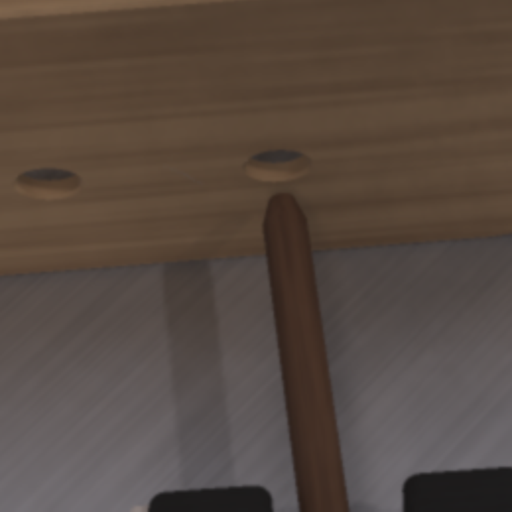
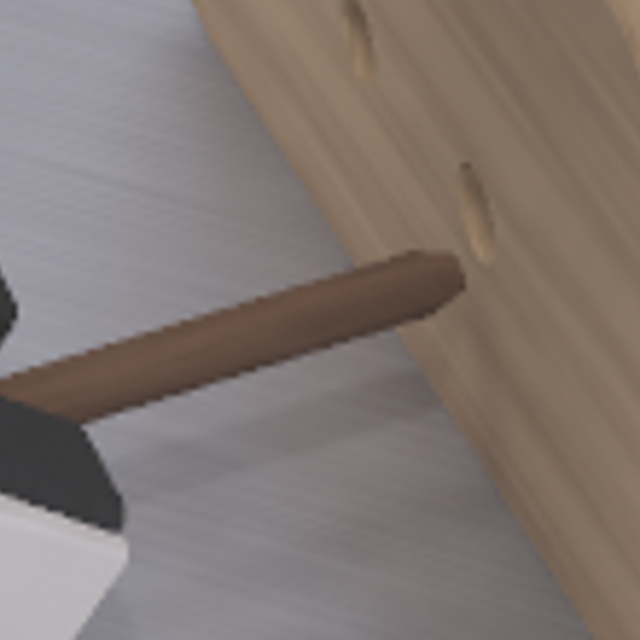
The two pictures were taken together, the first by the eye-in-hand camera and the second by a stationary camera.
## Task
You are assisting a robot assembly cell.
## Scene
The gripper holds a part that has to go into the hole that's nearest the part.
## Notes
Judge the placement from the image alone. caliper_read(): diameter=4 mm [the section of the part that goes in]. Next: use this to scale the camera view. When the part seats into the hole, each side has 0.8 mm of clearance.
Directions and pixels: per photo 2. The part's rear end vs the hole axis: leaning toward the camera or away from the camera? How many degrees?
3° toward
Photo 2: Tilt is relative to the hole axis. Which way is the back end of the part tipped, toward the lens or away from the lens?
Toward the lens
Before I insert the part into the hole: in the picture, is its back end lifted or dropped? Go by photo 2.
Dropped
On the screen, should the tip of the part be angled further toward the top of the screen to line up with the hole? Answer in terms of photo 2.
No
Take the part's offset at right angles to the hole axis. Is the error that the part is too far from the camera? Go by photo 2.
Yes
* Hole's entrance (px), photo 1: (277, 166)
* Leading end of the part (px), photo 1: (281, 198)
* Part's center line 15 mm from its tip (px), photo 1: (303, 359)
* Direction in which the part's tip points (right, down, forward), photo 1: [-0.15, -0.82, 0.56]
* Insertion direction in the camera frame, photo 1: [-0.07, -0.82, 0.57]
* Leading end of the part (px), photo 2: (457, 272)
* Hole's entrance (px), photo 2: (476, 213)
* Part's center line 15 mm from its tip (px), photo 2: (225, 344)
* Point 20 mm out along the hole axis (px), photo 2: (153, 293)
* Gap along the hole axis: 1.3 mm
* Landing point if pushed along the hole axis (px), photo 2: (478, 267)
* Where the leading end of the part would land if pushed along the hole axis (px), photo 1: (280, 185)
